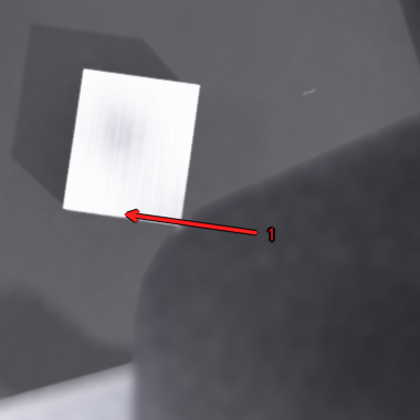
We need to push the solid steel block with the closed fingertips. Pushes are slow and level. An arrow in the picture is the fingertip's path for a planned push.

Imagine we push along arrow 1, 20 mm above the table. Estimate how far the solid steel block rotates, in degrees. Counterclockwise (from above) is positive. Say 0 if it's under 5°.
-37
